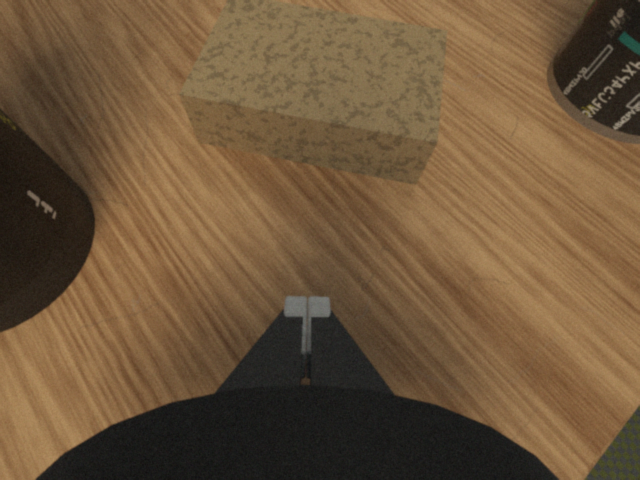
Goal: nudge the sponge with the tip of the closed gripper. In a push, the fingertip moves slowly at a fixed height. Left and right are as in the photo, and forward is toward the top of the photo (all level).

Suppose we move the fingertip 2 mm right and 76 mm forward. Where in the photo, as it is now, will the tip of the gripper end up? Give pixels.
[315, 118]

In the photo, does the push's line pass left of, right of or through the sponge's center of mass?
Through it

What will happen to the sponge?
It slides along with almost no turn.

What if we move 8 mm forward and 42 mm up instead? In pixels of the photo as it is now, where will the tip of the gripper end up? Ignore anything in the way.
[308, 220]
